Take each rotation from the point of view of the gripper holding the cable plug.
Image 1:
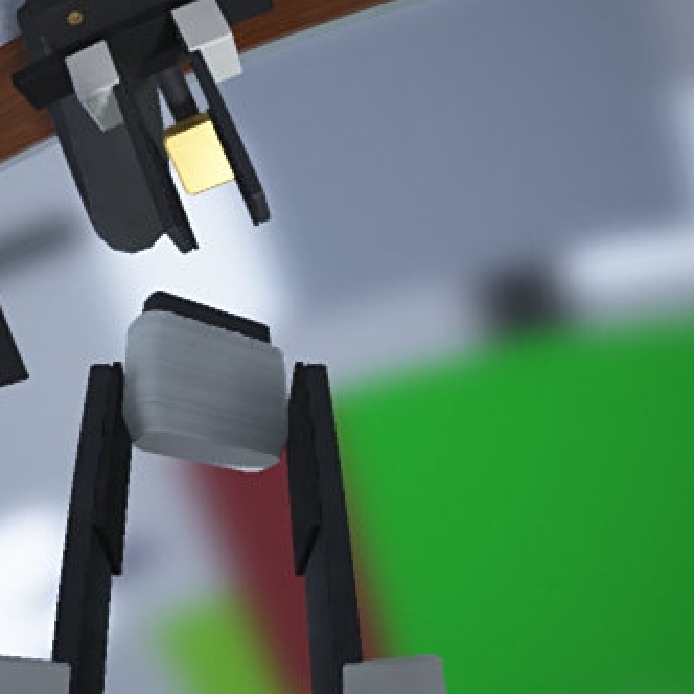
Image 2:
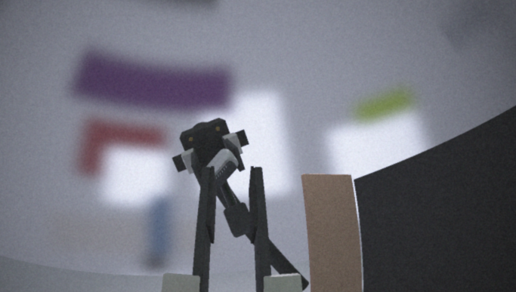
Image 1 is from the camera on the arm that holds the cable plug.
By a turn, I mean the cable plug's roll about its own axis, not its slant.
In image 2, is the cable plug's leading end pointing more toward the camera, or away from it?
toward

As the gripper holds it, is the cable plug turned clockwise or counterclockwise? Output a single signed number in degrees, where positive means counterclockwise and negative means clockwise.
-30
